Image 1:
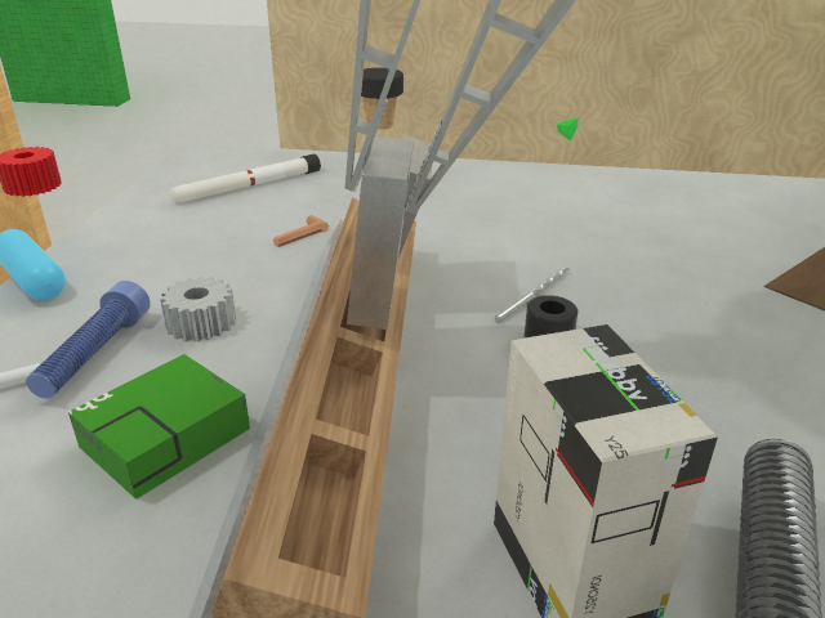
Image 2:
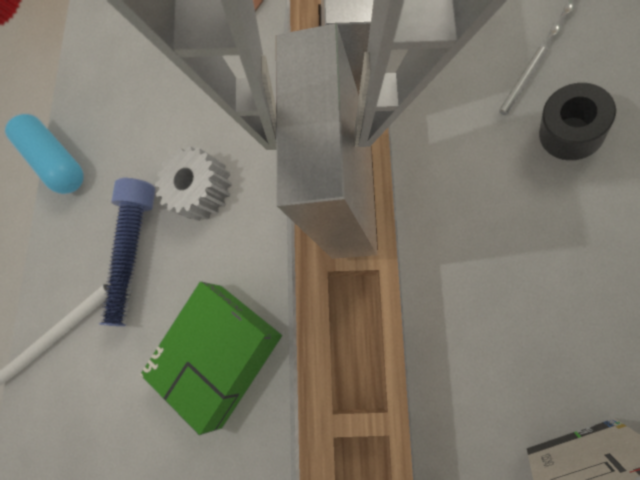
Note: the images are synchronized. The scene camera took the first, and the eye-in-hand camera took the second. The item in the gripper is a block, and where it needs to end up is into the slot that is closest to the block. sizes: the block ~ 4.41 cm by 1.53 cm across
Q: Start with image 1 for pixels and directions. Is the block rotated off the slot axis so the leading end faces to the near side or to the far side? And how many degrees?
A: 0°
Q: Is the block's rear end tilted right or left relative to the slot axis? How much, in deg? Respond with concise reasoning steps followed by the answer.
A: Leading end at (372, 298)
50 mm back along its center line: (387, 180)
If it were straight, that would be at (417, 189)
The difference has a component of 31.1 px left
At about 2.76 px/mm, that's 31.1 / 2.76 = 11.3 mm
Its rear end leans asin(11.3 / 50) = 13° that way, so its leading end points right
So: left, 13°
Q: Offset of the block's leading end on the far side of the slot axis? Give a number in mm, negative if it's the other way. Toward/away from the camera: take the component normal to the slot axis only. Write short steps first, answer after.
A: Image 1: leading end at (372, 298), slot at (369, 302)
Image 2: leading end at (351, 195), slot at (349, 187)
Let g be the gap along the axis, d the offset away from image 1's camera, and s the offset to the right in image 1
s ≈ 0.8 mm
In image 1 it looks 2.1 mm out along the axis: 0.85 g + 0.52 d = 2.1
In image 2 it looks -2.5 mm out along the axis: 0.34 g + 0.94 d + 0.09 s = -2.5
Solving: g = 5.3 mm, d = -4.7 mm
So: -4.7
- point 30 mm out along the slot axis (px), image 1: (393, 241)
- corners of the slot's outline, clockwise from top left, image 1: (355, 268), (394, 282), (384, 341), (339, 326)
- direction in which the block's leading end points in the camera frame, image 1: [-0.13, 0.85, 0.50]
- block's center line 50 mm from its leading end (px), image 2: (317, 129)
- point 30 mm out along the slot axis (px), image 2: (354, 153)
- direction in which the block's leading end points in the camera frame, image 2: [0.24, 0.24, 0.94]
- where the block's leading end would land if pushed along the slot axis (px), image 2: (351, 199)
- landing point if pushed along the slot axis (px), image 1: (368, 309)
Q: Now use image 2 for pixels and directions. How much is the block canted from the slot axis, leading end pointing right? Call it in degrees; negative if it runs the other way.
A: 13
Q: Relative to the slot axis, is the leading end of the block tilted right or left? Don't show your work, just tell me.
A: right
